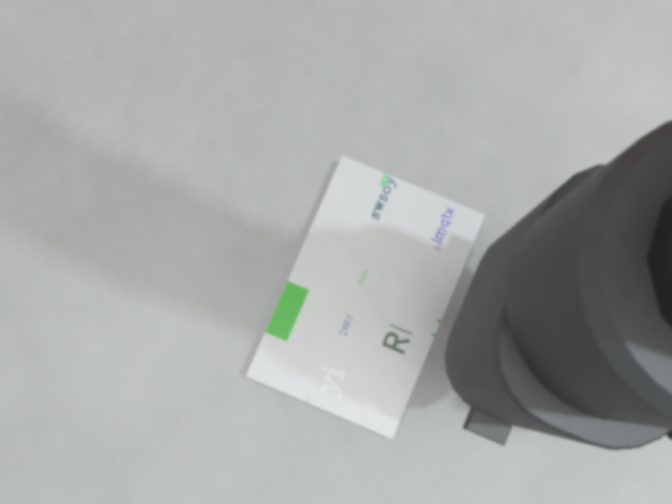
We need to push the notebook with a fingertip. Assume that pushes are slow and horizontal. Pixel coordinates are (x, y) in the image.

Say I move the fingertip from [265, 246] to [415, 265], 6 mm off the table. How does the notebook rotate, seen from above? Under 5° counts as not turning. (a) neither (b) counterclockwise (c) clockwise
c
